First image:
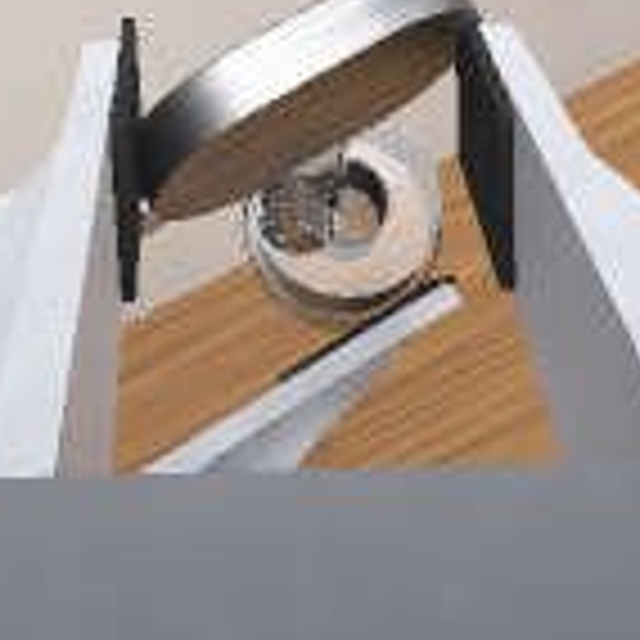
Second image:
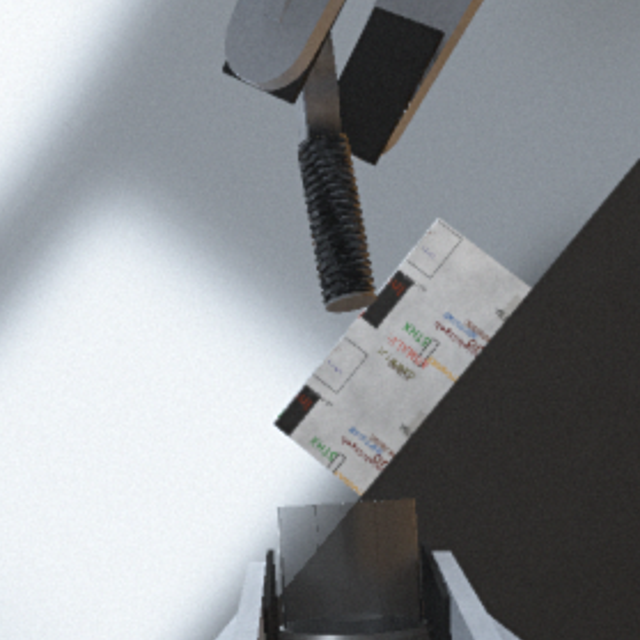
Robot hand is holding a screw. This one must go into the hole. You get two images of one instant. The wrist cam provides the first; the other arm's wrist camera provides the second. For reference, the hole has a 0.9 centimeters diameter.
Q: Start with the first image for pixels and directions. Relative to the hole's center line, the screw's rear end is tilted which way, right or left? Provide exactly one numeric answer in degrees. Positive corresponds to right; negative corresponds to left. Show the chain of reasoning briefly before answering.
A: Tip at [296, 215]
30 mm back along its center line: [302, 109]
If it were straight, that would be at [298, 156]
The difference has a component of 5.5 px right
At about 12.81 px/mm, that's 5.5 / 12.81 = 0.4 mm
Its rear end leans asin(0.4 / 30) = 1° that way, so its tip points left
=> 1
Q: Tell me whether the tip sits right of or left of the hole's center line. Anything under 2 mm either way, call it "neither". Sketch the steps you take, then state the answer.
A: Tip at [296, 215], hole at [345, 200]
Gap along the axis ≈ 28.3 mm
Pushed straight in, it lands at [295, 255]
Its miss has a component of 52.1 px left
Scale that way ≈ 9.19 px/mm
Offset = 52.1 / 9.19 = 5.7 mm
=> Left
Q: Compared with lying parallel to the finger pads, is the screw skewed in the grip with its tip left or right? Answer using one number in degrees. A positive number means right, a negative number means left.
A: 0
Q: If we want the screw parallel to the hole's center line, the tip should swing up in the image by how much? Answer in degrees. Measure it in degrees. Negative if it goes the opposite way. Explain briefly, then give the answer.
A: Tip at [296, 215]
30 mm back along its center line: [302, 109]
If it were straight, that would be at [298, 156]
The difference has a component of 47.1 px up in the image
At about 12.66 px/mm, that's 47.1 / 12.66 = 3.7 mm
Its rear end leans asin(3.7 / 30) = 7° that way, so its tip points down in the image
=> 7
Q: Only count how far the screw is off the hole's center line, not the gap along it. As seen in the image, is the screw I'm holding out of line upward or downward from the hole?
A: downward
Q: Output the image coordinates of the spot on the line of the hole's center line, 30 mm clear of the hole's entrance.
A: [355, 148]
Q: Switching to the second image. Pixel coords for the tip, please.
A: [350, 304]
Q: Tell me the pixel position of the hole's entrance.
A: [345, 502]
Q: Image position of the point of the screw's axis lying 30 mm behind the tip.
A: [316, 109]
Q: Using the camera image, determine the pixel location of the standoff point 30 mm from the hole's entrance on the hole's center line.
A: [332, 305]
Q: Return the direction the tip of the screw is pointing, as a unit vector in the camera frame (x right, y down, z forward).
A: [0.15, 0.98, -0.12]
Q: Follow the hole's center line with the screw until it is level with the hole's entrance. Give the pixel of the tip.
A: [363, 501]
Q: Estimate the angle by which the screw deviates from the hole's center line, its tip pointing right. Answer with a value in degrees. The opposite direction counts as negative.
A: 6
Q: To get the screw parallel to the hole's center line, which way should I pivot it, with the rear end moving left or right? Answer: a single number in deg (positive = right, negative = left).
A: 6
